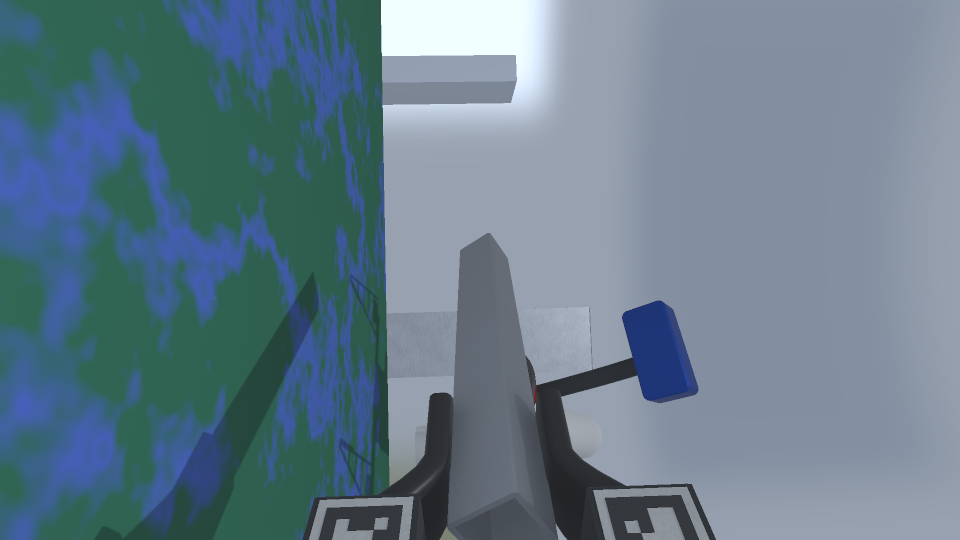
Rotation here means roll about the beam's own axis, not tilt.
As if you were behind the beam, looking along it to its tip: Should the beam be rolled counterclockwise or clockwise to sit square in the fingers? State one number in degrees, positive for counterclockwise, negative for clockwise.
-32

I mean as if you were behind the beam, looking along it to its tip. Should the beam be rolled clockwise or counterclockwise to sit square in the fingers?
Clockwise
